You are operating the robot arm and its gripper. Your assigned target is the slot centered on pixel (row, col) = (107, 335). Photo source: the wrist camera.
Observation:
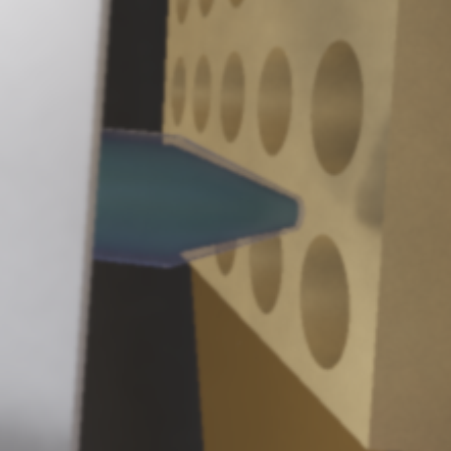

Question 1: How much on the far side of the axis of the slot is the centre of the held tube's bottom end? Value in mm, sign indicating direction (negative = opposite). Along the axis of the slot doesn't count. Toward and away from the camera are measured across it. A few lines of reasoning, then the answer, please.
Leading end at (298, 213), slot at (335, 107)
Gap along the axis ≈ 7.3 mm
Pushed straight in, it lands at (345, 215)
Its miss has a component of 13.5 px to the near side
Scale that way ≈ 2.34 px/mm
Offset = 13.5 / 2.34 = 5.8 mm
Answer: -5.8
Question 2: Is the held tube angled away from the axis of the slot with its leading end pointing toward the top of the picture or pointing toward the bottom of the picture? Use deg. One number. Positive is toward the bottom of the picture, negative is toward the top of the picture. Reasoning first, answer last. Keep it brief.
Leading end at (298, 213)
20 mm back along its center line: (173, 200)
If it were straight, that would be at (172, 207)
The difference has a component of 7.1 px toward the top of the picture
At about 5.91 px/mm, that's 7.1 / 5.91 = 1.2 mm
Its tail end leans asin(1.2 / 20) = 3° that way, so its leading end points toward the bottom of the picture
Answer: +3
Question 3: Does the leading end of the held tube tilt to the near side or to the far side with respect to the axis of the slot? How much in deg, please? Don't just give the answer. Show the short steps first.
Leading end at (298, 213)
20 mm back along its center line: (173, 200)
If it were straight, that would be at (172, 207)
The difference has a component of 0.5 px to the near side
At about 1.22 px/mm, that's 0.5 / 1.22 = 0.4 mm
Its tail end leans asin(0.4 / 20) = 1° that way, so its leading end points to the far side
Answer: Far side, 1 deg
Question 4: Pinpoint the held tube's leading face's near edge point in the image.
(304, 214)
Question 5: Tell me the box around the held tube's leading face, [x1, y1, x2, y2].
[292, 196, 304, 230]
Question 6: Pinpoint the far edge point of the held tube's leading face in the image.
(292, 212)
